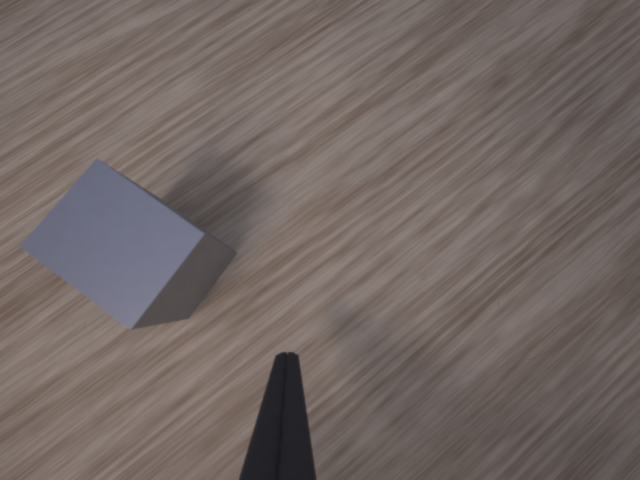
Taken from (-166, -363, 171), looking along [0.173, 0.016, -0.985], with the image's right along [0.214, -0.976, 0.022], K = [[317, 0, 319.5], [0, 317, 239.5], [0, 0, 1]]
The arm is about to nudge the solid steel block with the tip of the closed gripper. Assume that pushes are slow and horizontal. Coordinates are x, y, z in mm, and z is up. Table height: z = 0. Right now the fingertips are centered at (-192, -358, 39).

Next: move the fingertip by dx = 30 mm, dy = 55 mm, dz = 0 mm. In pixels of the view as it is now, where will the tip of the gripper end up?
(176, 255)

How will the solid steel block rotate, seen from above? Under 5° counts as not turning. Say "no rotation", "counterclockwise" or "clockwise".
counterclockwise
